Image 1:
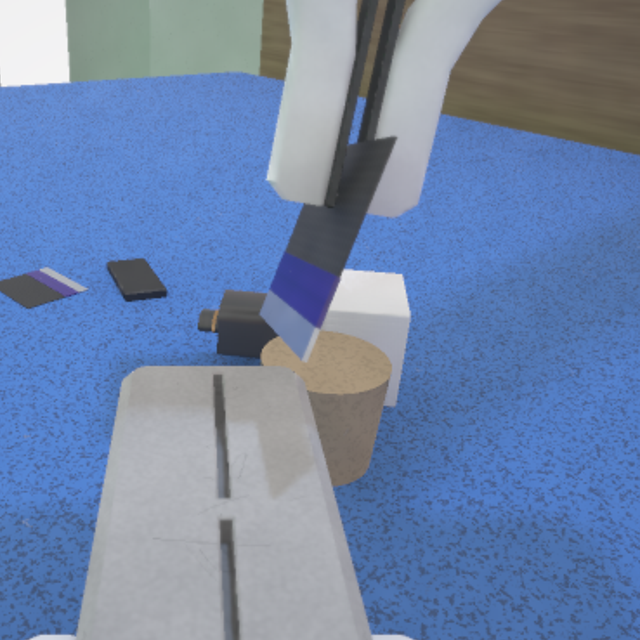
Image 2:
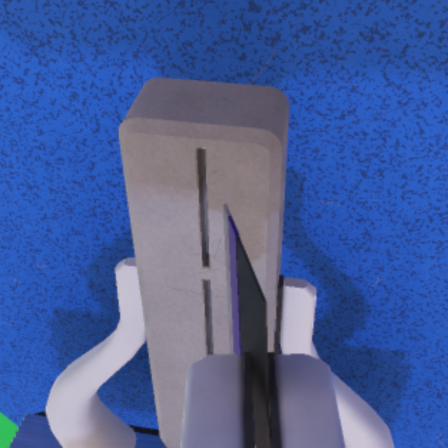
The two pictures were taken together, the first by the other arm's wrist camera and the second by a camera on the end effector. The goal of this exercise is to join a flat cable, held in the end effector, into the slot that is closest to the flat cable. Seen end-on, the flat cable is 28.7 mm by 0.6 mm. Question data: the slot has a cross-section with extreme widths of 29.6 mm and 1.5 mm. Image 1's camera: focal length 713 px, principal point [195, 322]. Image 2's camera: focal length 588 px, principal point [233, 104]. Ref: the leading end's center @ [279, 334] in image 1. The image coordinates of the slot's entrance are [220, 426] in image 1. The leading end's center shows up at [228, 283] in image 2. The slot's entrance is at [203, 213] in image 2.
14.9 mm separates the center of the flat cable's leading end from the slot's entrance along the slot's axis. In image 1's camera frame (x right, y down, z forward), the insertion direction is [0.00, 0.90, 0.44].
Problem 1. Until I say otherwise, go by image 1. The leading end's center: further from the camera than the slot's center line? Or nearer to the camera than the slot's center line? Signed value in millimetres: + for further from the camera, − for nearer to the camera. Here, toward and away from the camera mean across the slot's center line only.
0
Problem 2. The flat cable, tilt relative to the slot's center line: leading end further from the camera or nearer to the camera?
nearer
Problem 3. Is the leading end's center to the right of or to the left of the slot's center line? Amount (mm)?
right, 7 mm
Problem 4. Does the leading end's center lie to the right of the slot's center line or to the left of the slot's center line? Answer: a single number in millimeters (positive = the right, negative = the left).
7
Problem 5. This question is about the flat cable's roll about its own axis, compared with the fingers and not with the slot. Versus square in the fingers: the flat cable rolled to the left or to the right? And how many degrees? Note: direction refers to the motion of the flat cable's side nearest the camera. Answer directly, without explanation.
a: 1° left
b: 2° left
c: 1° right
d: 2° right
d
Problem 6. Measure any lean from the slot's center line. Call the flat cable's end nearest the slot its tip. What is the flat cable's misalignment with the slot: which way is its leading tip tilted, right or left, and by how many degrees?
Left, 19 degrees
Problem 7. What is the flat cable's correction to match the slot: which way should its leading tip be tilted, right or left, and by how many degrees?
Right, 19 degrees
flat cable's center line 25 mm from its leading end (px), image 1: [353, 149]
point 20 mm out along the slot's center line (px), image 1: [223, 296]
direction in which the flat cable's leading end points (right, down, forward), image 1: [-0.35, 0.92, 0.15]
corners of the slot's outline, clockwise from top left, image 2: [196, 148], [204, 149], [209, 268], [202, 267]
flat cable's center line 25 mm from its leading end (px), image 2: [266, 397]
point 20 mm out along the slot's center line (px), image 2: [176, 300]
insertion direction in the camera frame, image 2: [0.17, -0.53, 0.83]
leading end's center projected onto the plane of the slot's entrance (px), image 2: [242, 220]
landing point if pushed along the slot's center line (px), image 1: [273, 429]
